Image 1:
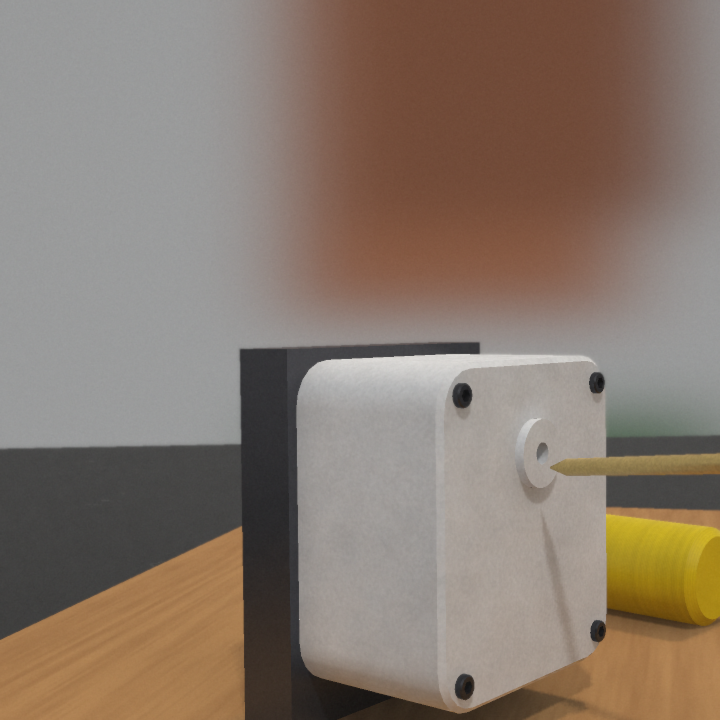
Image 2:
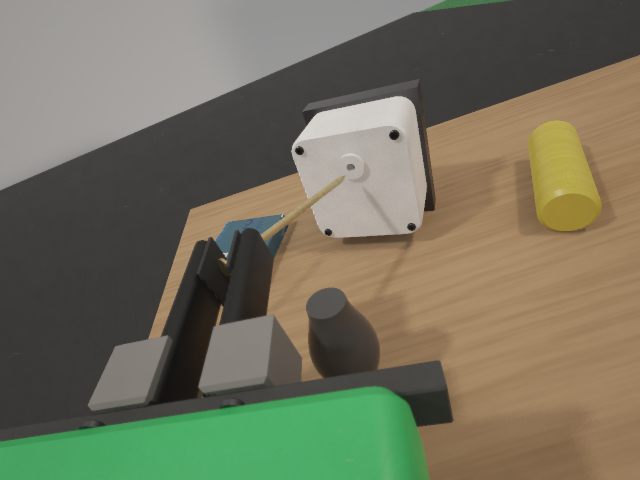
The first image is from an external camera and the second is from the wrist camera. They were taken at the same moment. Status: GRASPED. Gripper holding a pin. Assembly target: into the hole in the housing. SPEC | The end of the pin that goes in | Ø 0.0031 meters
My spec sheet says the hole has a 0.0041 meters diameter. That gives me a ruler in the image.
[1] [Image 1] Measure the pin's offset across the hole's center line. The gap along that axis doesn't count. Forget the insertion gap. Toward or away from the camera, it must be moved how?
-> Away from the camera
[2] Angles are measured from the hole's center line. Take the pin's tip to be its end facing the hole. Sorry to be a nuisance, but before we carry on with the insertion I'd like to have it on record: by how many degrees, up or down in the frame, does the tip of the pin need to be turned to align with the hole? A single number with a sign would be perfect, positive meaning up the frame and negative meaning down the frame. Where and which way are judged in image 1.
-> +4°
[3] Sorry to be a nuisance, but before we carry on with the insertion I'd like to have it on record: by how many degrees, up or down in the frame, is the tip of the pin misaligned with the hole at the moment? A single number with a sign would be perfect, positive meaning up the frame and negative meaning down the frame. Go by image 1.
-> -4°
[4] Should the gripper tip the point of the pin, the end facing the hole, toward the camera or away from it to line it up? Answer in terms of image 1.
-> Toward the camera
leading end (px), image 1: [550, 467]
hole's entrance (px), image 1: [542, 453]
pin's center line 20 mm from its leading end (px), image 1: [629, 465]
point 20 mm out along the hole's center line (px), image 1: [641, 460]
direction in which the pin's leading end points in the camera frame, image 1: [-0.51, 0.09, 0.85]
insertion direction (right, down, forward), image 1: [-0.76, -0.01, 0.65]
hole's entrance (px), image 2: [350, 167]
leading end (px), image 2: [345, 175]
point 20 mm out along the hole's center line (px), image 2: [340, 190]
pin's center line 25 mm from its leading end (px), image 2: [313, 199]
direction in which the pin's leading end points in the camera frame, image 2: [0.59, -0.52, 0.62]
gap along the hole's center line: 3.3 mm
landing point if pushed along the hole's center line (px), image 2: [347, 172]
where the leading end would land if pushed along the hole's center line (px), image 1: [535, 466]
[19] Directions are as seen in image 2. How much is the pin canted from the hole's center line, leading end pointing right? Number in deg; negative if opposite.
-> 19
